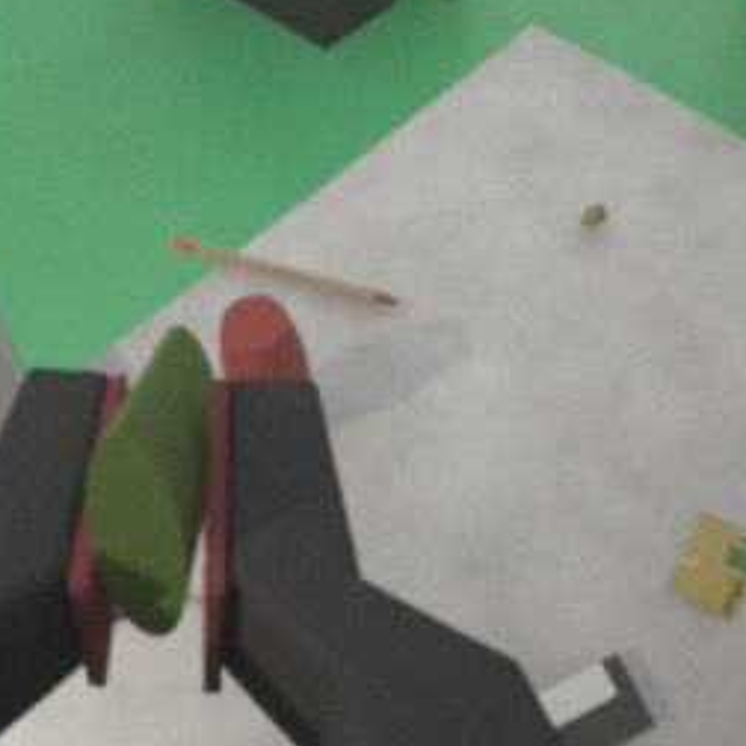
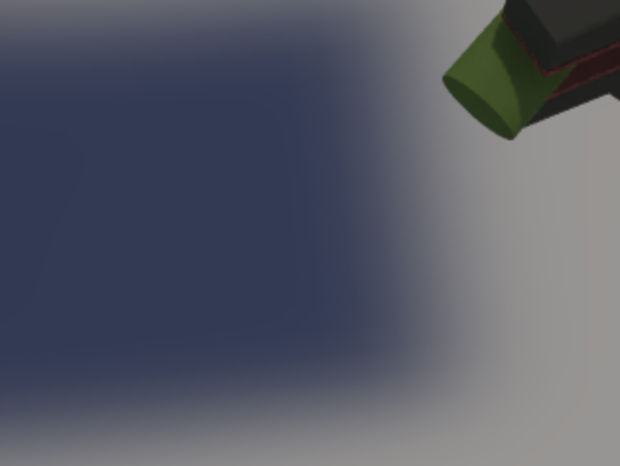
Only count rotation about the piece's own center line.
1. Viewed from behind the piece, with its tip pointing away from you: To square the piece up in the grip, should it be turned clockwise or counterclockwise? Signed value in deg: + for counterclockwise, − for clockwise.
-11
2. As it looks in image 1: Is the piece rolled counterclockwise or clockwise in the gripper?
Counterclockwise
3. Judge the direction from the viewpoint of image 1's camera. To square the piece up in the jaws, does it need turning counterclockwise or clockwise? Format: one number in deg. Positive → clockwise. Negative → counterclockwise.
11
